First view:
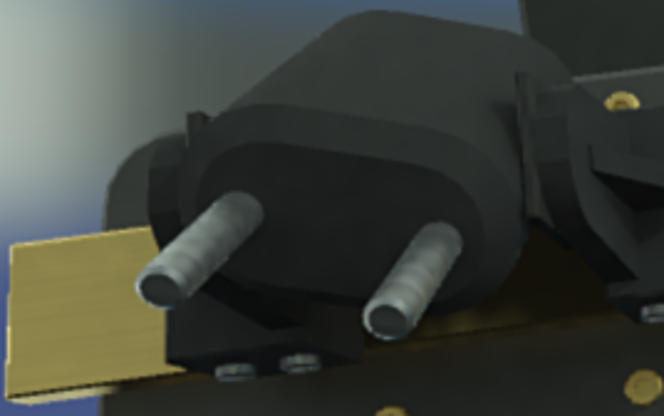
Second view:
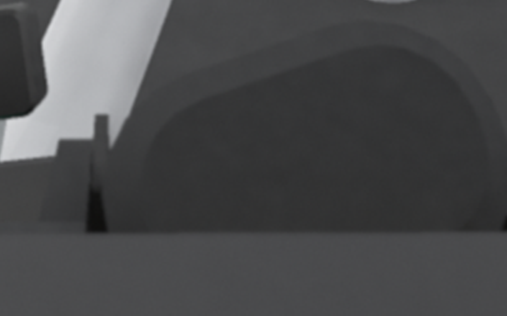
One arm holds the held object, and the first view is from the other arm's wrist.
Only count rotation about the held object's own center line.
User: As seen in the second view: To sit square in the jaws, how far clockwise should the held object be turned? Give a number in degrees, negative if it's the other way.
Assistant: +18.5

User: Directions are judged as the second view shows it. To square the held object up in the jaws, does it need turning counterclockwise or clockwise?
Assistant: clockwise

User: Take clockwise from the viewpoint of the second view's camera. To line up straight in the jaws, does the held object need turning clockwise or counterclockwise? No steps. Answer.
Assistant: clockwise
